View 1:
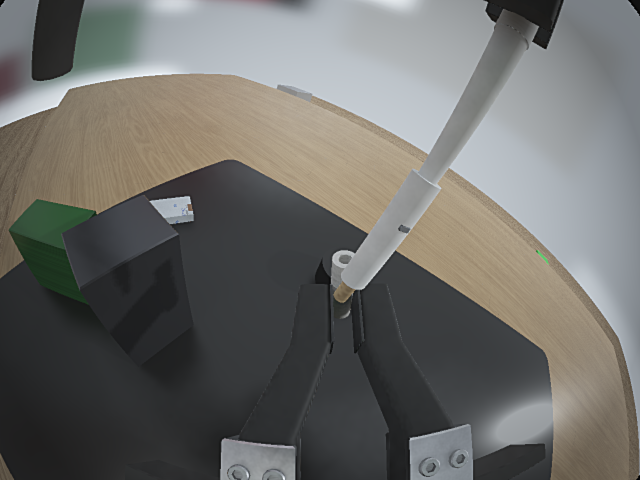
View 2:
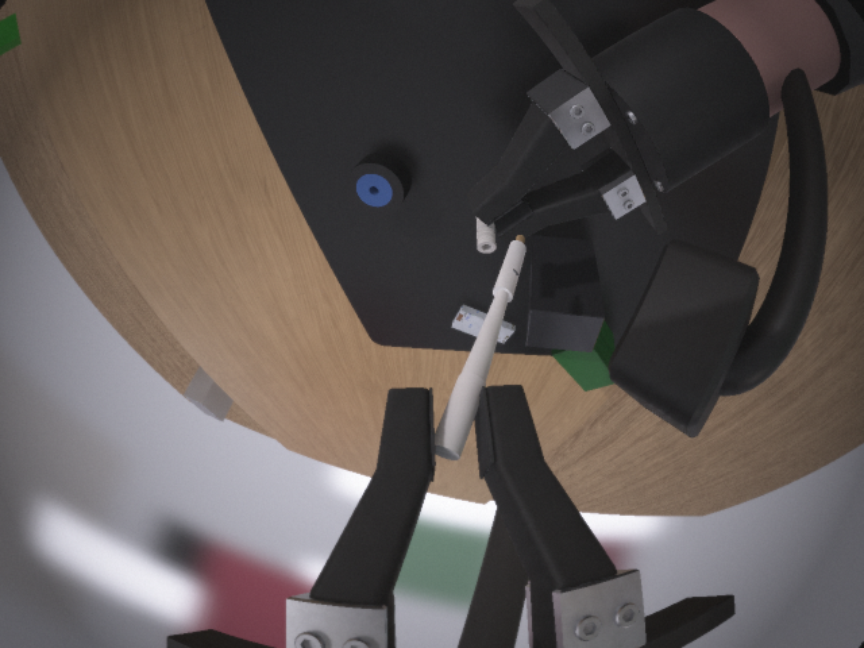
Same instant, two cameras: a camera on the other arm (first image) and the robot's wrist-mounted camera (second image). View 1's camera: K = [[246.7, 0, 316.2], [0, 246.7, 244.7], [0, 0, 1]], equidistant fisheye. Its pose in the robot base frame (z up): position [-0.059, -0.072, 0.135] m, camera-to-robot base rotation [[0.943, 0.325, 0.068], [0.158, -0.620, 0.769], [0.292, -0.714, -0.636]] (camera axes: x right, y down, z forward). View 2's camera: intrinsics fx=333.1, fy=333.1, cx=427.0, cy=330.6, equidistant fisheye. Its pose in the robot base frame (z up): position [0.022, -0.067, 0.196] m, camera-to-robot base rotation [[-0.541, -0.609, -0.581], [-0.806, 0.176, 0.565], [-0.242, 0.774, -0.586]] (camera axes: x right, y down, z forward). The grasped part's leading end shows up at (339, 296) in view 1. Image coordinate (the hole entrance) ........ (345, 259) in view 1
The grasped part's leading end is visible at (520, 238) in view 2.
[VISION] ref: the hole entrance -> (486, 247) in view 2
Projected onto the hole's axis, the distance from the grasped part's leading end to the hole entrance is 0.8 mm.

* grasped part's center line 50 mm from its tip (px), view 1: (473, 105)
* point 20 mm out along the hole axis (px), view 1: (351, 197)
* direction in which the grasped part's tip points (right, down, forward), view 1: [-0.41, 0.72, 0.56]
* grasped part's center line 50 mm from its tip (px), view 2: (489, 332)
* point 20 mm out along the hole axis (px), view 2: (488, 290)
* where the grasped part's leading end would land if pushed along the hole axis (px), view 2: (520, 237)
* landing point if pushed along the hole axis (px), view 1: (339, 298)
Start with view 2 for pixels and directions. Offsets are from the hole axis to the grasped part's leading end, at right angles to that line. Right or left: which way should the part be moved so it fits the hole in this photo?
left
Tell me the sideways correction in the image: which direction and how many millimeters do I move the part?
Left, 14 mm
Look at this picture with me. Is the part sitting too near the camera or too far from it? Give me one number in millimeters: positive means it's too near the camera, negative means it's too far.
+5 mm
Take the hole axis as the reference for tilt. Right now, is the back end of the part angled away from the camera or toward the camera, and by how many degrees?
Toward the camera, 20 degrees
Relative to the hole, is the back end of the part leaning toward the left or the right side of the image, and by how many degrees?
Toward the left side, 14 degrees
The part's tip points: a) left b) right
b
